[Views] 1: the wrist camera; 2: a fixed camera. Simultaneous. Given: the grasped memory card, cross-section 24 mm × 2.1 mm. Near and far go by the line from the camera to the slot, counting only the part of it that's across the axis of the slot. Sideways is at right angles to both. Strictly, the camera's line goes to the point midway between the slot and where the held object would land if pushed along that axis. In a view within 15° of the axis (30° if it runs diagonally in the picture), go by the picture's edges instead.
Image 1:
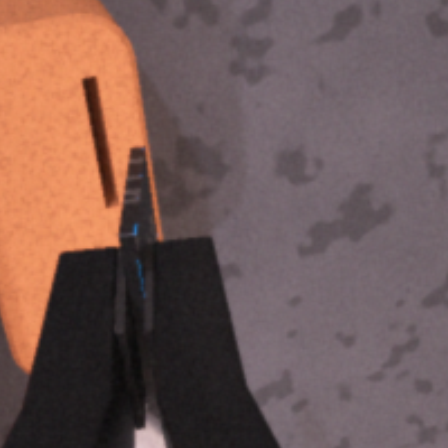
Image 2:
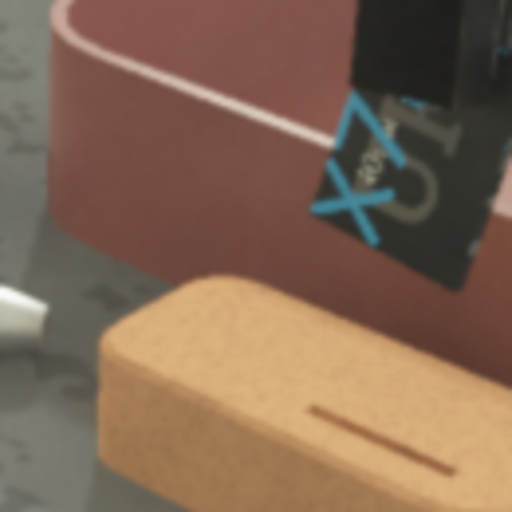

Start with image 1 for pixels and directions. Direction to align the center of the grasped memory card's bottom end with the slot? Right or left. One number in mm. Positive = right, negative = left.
-1.0
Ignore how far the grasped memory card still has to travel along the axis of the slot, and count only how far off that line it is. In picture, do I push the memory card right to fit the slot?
No
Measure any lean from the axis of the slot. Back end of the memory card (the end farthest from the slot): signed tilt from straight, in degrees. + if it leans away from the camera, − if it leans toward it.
-11°
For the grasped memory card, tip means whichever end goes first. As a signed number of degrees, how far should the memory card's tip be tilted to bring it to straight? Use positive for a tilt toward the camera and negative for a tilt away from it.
+11°
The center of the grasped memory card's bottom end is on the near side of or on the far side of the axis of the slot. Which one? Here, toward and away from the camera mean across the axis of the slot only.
Far side
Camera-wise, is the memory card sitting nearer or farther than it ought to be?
farther
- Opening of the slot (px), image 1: (101, 145)
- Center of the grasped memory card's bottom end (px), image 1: (149, 224)
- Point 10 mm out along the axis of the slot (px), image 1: (113, 168)
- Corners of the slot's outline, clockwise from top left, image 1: (81, 78), (96, 75), (119, 205), (105, 208)
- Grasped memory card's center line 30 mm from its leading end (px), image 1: (142, 319)
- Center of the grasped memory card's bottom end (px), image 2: (384, 252)
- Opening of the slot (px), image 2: (379, 440)
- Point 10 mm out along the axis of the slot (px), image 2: (385, 377)
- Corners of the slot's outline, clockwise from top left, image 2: (302, 410), (313, 403), (460, 470), (449, 478)
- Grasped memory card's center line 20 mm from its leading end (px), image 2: (433, 114)
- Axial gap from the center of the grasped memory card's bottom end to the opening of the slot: 29.4 mm
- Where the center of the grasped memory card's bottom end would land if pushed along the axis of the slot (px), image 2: (367, 441)
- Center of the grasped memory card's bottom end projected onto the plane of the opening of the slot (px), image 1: (109, 149)
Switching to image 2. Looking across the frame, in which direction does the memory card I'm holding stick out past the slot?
To the left.
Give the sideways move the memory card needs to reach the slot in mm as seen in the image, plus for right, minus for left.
+1.6 mm
